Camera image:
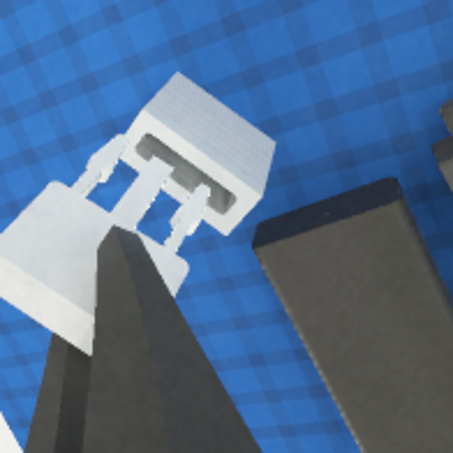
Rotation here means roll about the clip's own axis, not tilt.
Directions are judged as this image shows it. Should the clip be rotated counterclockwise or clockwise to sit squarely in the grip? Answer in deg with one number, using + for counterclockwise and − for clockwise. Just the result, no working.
-4
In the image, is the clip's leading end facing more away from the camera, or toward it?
Away
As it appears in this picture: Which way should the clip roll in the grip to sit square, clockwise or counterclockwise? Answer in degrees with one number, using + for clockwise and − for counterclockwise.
4
